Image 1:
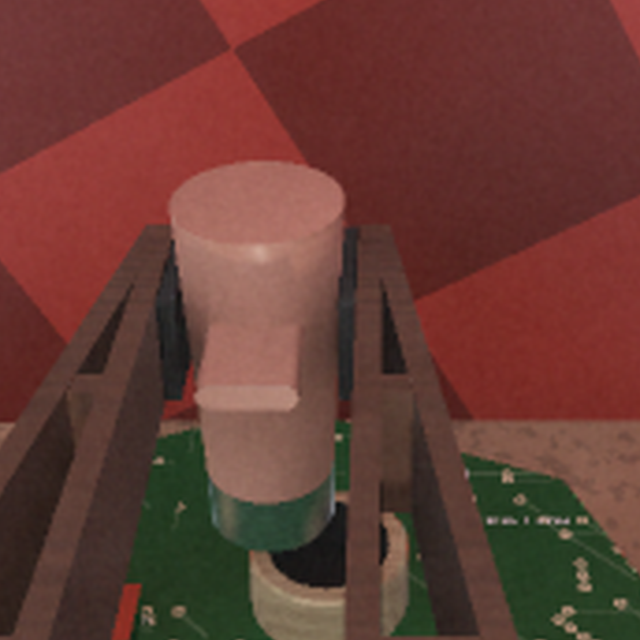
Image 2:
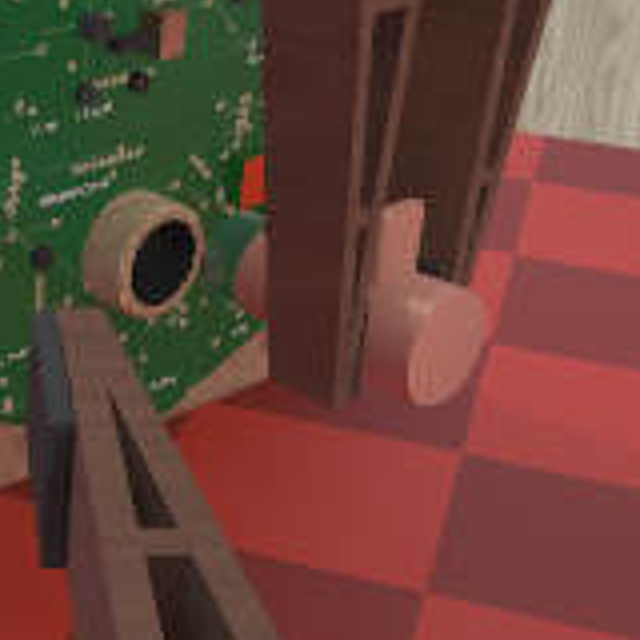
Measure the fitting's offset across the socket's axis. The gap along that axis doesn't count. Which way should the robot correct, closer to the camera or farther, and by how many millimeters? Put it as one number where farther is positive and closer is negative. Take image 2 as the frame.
-3.6 mm
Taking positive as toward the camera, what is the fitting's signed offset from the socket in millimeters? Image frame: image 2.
-3.6 mm
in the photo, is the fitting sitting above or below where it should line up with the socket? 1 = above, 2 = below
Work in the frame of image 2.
1
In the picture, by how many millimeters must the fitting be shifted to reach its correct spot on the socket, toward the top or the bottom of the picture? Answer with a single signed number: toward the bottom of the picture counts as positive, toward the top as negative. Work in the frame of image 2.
+5.4 mm
